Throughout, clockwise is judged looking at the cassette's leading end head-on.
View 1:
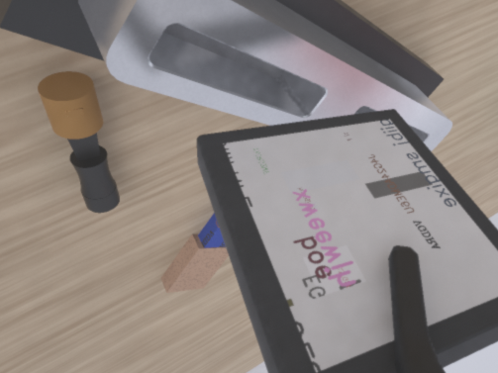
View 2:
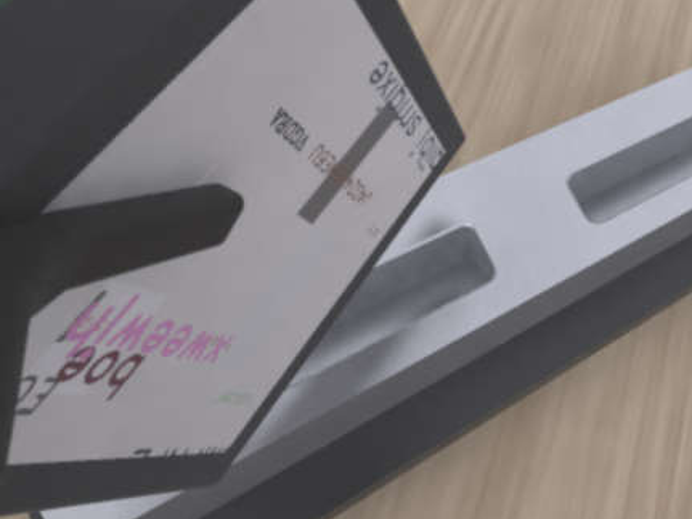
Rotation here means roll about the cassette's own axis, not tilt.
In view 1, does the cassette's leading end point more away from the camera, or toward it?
Away
